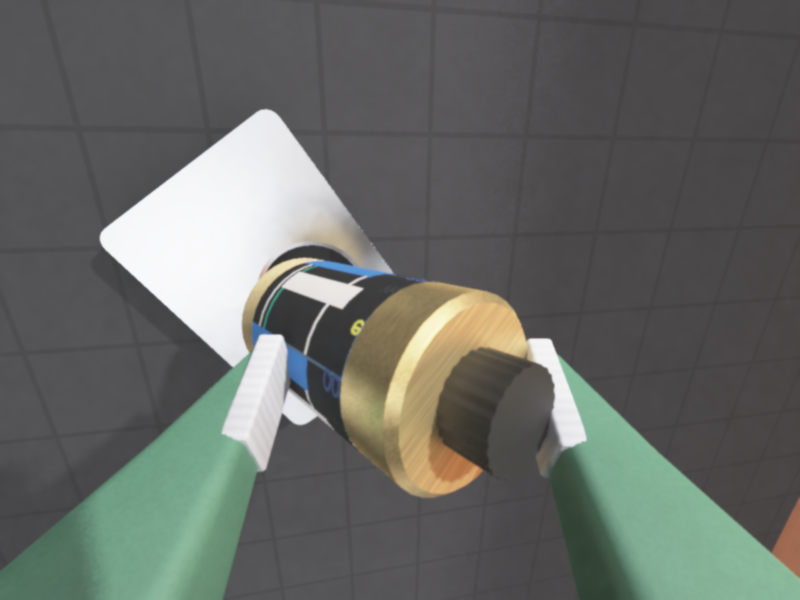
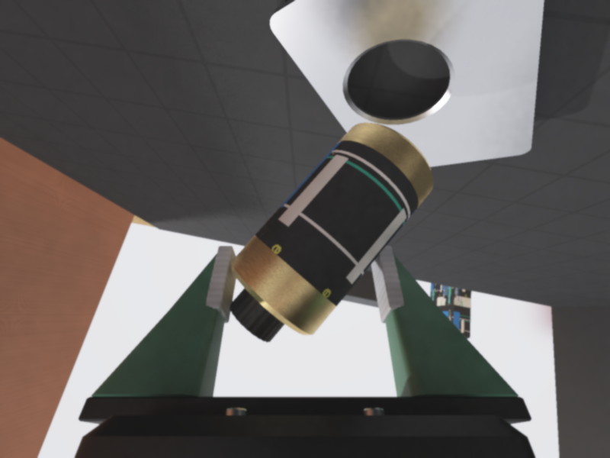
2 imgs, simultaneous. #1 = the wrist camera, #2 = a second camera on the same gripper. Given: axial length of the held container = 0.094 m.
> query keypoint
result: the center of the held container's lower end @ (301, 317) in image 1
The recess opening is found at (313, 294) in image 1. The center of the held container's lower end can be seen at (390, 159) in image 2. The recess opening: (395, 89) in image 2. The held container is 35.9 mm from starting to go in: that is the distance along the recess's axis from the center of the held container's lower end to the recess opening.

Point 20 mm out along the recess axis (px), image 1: (311, 310)
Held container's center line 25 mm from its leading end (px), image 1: (335, 333)
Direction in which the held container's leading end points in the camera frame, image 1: [-0.64, -0.17, 0.75]
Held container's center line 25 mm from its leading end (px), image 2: (355, 200)
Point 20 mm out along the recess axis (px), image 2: (390, 124)
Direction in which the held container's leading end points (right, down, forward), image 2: [0.65, -0.75, 0.12]
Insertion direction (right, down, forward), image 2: [0.20, -0.94, 0.29]
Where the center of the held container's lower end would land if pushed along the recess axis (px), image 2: (398, 95)
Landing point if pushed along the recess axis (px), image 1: (307, 287)

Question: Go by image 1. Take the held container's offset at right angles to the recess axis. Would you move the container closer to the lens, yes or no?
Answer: No

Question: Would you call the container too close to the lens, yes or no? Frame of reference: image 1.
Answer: Yes

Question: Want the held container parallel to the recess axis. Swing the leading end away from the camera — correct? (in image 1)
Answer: No

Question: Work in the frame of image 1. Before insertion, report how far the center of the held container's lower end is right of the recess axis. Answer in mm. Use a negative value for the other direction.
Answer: -3.2

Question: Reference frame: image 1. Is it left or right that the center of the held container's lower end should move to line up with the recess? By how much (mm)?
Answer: 3.2 mm right

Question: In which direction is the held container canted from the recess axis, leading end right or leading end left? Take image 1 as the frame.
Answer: Left

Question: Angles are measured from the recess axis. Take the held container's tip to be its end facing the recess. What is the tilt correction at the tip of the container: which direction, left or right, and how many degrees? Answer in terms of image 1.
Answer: Right, 28°
